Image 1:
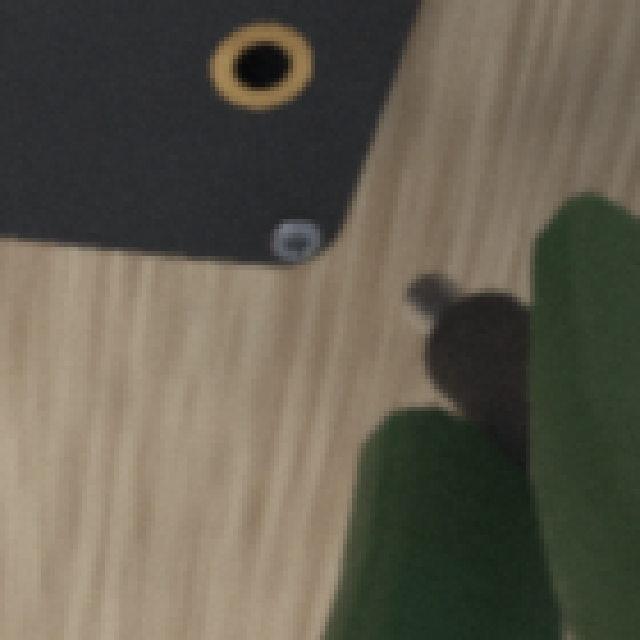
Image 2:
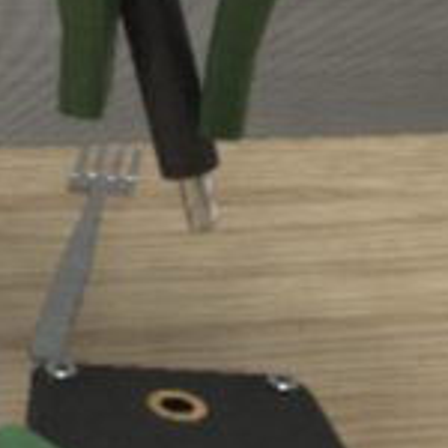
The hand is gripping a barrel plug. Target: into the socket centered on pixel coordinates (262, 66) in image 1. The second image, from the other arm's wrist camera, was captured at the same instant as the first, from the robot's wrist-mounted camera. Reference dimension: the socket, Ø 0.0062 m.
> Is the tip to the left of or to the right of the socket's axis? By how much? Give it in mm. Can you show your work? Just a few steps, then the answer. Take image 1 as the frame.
Tip at (427, 296), socket at (262, 66)
Gap along the axis ≈ 29.0 mm
Pushed straight in, it lands at (360, 107)
Its miss has a component of 82.1 px to the right
Scale that way ≈ 9.82 px/mm
Offset = 82.1 / 9.82 = 8.4 mm
Answer: 8.4 mm right
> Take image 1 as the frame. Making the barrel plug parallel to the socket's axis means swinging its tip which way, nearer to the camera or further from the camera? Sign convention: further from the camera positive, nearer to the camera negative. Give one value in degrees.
-15
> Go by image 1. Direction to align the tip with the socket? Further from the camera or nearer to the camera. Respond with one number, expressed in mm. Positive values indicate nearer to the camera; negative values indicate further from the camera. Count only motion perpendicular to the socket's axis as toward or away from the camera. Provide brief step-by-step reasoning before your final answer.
Image 1: tip at (427, 296), socket at (262, 66)
Image 2: tip at (204, 227), socket at (177, 405)
Let g be the gap along the axis, d the offset away from image 1's camera, and s the offset to the right in image 1
s ≈ 8.4 mm
In image 1 it looks 23.9 mm out along the axis: 0.59 g + 0.8 d - 0.03 s = 23.9
In image 2 it looks 31.2 mm out along the axis: 0.89 g + 0.32 d + 0.33 s = 31.2
Solving: g = 28.7 mm, d = 9.0 mm
Answer: 9.0
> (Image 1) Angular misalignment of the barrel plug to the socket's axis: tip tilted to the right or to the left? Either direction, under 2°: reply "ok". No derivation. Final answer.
Left
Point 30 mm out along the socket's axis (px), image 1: (317, 266)
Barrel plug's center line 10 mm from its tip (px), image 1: (475, 341)
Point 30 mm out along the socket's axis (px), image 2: (199, 246)
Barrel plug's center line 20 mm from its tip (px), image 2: (178, 121)
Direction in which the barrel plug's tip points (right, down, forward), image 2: [0.27, 0.95, 0.18]
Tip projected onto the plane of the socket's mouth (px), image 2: (183, 375)
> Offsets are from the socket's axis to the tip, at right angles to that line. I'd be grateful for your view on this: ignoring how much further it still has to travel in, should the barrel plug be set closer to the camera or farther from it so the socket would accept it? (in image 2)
closer
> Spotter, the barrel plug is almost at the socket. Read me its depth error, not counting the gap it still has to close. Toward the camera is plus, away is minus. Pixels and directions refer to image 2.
-12.0 mm
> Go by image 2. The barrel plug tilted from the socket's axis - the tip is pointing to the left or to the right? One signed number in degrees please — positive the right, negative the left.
21
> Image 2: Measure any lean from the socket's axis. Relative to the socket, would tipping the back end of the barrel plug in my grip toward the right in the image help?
Yes
